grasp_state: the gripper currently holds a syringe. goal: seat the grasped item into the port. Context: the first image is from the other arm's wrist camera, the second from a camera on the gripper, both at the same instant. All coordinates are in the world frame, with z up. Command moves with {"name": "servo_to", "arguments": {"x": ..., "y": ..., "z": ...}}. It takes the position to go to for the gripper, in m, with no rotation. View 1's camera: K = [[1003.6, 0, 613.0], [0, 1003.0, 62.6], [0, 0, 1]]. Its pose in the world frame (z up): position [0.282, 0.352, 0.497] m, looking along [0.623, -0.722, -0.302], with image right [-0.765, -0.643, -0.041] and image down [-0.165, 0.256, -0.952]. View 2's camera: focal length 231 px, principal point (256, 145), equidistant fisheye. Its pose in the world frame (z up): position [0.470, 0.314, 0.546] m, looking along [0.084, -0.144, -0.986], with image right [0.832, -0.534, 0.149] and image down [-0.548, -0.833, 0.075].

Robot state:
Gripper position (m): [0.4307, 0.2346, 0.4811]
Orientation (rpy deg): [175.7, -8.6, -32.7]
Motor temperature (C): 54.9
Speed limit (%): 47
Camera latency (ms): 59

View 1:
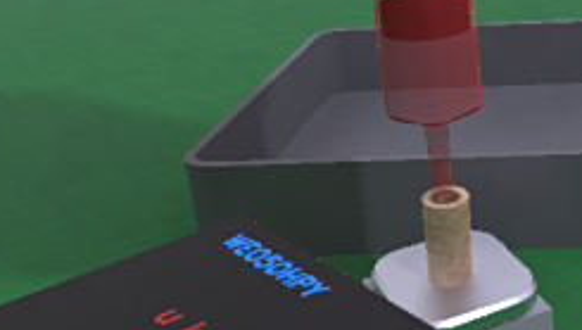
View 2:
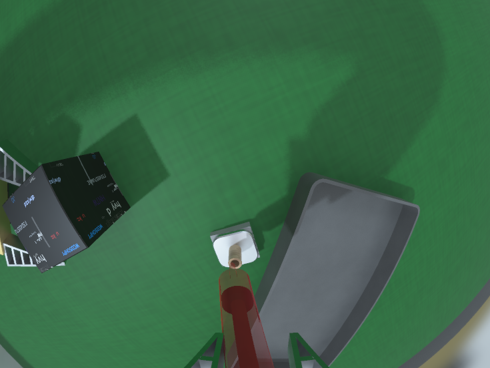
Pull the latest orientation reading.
[175.7, -8.6, -32.7]
